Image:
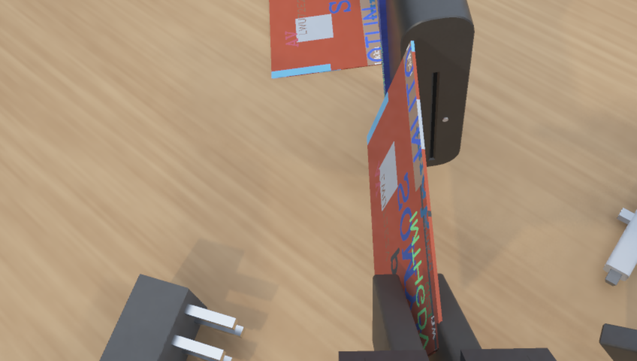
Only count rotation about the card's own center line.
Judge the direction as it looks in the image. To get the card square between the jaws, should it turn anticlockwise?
Yes

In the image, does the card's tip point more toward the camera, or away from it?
Away

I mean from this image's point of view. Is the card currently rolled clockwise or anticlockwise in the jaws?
Clockwise
